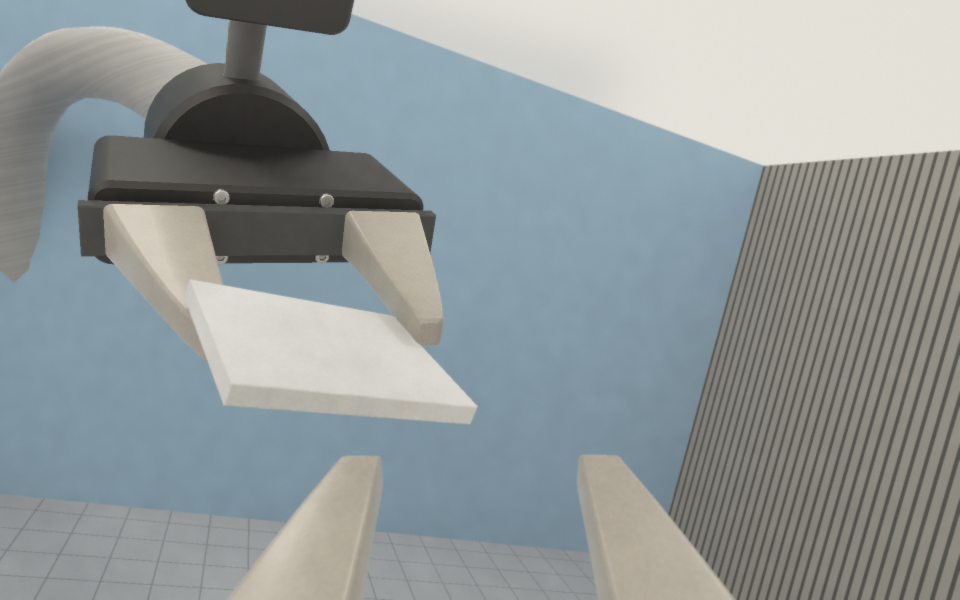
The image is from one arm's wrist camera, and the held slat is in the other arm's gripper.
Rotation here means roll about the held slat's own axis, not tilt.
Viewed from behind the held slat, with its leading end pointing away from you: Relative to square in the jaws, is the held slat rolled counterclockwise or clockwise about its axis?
counterclockwise

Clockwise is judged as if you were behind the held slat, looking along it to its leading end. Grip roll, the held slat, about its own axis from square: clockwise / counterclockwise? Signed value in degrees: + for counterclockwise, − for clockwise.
14

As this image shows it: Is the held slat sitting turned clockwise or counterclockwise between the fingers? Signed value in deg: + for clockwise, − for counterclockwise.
14

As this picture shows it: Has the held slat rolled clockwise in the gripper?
yes
